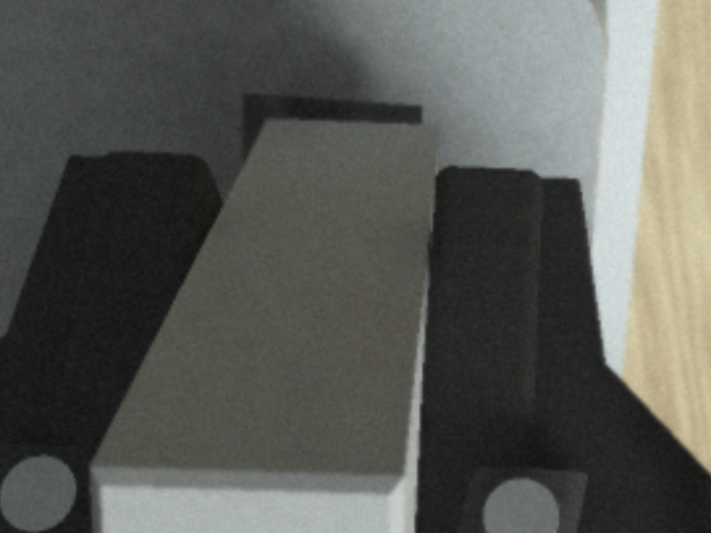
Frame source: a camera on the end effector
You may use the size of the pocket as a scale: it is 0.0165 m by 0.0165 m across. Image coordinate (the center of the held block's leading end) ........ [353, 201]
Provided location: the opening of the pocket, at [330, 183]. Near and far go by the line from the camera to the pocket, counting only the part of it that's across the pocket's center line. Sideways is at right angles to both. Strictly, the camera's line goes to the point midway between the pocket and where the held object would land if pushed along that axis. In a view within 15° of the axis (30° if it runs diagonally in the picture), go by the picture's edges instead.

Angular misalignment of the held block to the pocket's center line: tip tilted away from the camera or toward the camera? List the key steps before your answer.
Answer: If it were straight, the held block would be seen about 23° from end-on
It's seen about 20° from end-on
Its back end leans 23 - 20 = 3° toward the camera, so its tip points away from the camera
Answer: away
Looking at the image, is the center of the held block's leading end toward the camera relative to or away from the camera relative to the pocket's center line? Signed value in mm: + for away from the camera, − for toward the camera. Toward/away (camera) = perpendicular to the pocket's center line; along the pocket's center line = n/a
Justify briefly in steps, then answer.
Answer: Tip at [353, 201], pocket at [330, 183]
Gap along the axis ≈ 7.8 mm
Pushed straight in, it lands at [366, 170]
Its miss has a component of 26.7 px toward the camera
Scale that way ≈ 10.03 px/mm
Offset = 26.7 / 10.03 = 2.7 mm
Answer: -2.7
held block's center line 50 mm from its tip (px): [278, 494]
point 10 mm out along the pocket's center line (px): [311, 223]
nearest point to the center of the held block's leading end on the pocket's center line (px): [315, 214]
